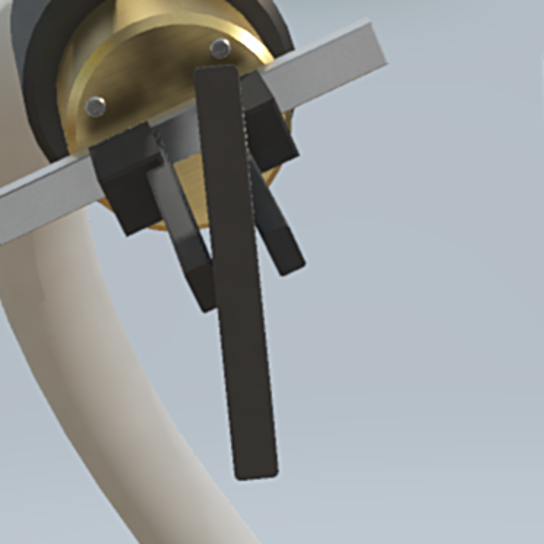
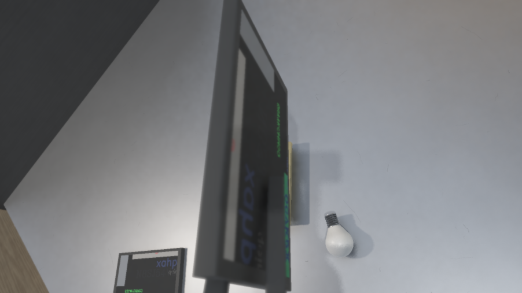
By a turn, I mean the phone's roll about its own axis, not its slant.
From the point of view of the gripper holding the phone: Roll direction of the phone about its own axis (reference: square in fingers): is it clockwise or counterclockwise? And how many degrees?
counterclockwise, 20 degrees
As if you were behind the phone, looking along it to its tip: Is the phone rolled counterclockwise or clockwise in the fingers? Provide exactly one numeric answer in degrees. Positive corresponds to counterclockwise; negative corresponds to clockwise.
+20
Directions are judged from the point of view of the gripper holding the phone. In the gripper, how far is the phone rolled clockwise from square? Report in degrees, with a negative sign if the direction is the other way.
-20
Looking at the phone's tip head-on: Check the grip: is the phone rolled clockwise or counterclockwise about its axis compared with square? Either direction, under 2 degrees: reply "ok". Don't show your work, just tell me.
clockwise
